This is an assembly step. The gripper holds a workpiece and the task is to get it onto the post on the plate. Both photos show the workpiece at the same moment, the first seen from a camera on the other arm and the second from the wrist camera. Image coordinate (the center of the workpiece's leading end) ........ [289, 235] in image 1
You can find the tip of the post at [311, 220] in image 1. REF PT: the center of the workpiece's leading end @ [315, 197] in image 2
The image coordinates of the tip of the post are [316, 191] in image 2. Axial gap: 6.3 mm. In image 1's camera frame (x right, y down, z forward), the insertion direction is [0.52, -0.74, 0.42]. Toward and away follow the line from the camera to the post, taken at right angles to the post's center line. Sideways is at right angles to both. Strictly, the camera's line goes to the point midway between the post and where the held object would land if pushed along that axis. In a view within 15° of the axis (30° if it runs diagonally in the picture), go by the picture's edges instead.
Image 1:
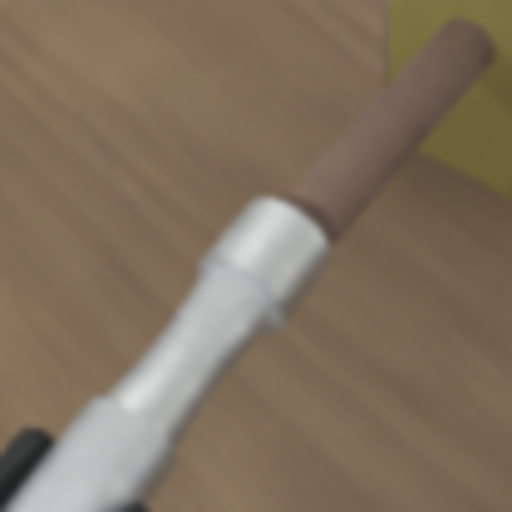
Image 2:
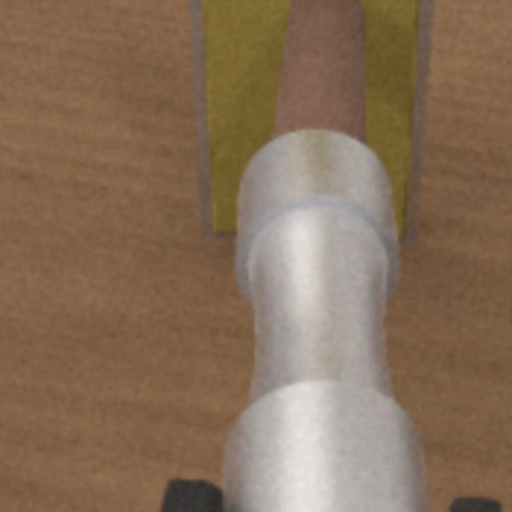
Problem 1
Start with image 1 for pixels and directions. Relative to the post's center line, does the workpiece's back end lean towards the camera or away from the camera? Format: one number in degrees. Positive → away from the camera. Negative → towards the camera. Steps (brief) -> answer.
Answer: If it were straight, the workpiece would be seen about 63° from end-on
It's seen about 60° from end-on
Its back end leans 63 - 60 = 3° towards the camera, so its leading end points away from the camera
=> -3

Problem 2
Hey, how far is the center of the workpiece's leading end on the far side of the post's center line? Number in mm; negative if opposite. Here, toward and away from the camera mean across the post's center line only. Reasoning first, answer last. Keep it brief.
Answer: Image 1: leading end at [289, 235], post at [311, 220]
Image 2: leading end at [315, 197], post at [316, 191]
Let g be the gap along the axis, d the offset away from image 1's camera, and s the offset to the right in image 1
s ≈ -1.1 mm
In image 1 it looks 4.3 mm out along the axis: 0.88 g + 0.48 d = 4.3
In image 2 it looks 0.7 mm out along the axis: 0.51 g + 0.79 d + 0.33 s = 0.7
Solving: g = 6.4 mm, d = -2.8 mm
=> -2.8

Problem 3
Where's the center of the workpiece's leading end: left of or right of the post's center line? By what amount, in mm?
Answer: 1.1 mm left

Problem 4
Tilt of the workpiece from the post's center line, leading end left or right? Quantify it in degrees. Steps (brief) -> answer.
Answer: Leading end at [289, 235]
50 mm back along its center line: [111, 460]
If it were straight, that would be at [101, 457]
The difference has a component of 10.1 px right
At about 6.52 px/mm, that's 10.1 / 6.52 = 1.5 mm
Its back end leans asin(1.5 / 50) = 2° that way, so its leading end points left
=> 2° left

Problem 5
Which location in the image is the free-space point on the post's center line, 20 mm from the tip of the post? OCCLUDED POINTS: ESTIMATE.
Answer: [241, 301]

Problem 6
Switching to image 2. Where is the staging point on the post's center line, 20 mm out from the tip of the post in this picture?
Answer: [310, 288]

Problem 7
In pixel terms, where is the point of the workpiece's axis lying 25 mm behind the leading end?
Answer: [319, 325]

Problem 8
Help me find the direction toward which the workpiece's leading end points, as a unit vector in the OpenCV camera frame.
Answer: [-0.09, -0.60, 0.80]

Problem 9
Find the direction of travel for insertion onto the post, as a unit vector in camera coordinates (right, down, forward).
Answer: [-0.04, -0.62, 0.79]

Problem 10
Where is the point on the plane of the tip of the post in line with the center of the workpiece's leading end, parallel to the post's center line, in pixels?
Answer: [317, 169]

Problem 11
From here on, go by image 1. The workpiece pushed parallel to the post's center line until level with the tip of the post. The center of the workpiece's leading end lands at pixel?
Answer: [310, 210]
